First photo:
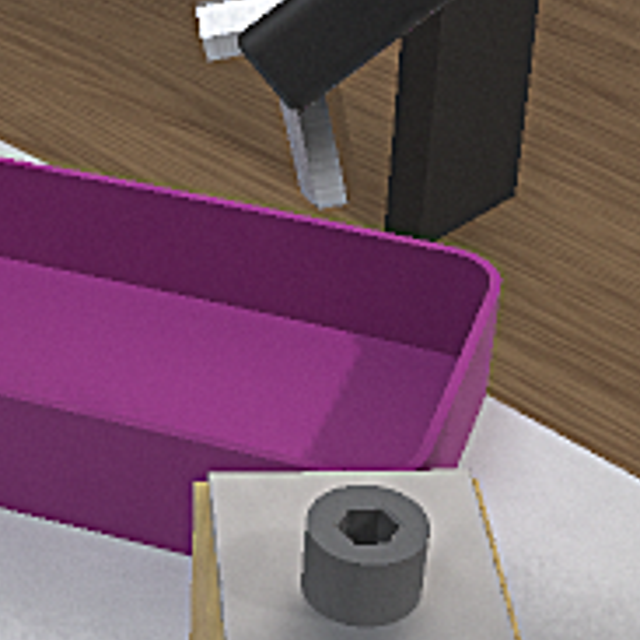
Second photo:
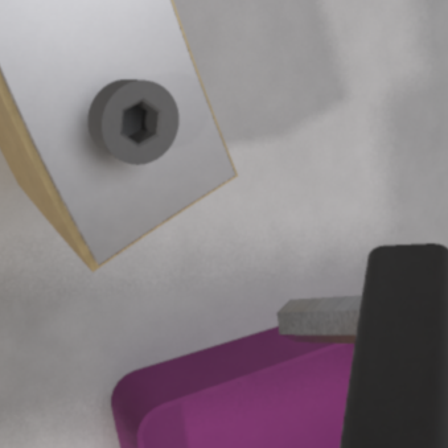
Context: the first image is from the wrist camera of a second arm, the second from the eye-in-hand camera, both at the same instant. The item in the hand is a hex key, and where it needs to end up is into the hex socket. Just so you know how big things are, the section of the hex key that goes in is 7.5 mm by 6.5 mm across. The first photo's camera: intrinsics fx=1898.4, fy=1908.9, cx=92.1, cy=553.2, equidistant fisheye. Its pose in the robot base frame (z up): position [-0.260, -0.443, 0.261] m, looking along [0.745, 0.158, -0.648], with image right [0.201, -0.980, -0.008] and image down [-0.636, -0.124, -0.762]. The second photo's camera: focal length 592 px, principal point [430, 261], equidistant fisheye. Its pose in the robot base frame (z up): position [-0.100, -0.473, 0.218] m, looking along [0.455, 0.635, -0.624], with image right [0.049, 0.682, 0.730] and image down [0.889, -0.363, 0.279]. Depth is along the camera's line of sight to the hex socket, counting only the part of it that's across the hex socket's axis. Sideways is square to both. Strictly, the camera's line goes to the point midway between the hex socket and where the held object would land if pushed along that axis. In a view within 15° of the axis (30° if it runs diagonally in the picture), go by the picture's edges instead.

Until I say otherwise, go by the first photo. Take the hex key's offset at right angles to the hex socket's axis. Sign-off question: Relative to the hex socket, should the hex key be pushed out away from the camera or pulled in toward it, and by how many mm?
In toward the camera, 35.6 mm
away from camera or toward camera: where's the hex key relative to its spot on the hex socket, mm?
away from camera, 35.6 mm
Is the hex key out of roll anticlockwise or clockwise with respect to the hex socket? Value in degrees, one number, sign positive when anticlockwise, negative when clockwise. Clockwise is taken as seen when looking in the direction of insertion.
-1
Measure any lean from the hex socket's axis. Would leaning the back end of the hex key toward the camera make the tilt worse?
Yes
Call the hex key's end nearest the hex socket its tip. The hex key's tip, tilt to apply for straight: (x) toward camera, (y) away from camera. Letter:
x
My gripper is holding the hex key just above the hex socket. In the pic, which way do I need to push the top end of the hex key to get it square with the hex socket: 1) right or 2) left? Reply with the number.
1
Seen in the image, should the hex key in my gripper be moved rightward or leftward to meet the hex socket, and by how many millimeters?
Rightward, 8.3 mm
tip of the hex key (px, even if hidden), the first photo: [330, 190]
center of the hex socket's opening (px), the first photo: [368, 523]
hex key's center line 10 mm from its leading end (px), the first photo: [319, 136]
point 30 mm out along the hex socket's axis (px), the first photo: [390, 314]
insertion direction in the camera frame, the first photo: [0.01, 0.76, 0.65]
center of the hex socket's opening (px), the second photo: [141, 122]
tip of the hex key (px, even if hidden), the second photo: [291, 320]
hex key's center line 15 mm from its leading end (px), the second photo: [350, 319]
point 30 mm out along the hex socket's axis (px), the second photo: [215, 142]
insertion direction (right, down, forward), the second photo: [-0.73, -0.28, 0.62]
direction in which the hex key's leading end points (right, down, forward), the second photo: [-0.78, 0.08, 0.62]
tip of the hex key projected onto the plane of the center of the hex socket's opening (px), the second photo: [223, 277]
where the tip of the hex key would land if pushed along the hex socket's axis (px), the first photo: [319, 351]
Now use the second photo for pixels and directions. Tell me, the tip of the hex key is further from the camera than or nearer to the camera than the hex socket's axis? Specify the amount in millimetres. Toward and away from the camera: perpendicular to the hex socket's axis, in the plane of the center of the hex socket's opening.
further, 31.3 mm
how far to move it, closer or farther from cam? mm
closer, 31.3 mm
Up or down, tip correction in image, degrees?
Up 20°
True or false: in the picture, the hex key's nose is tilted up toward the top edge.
False
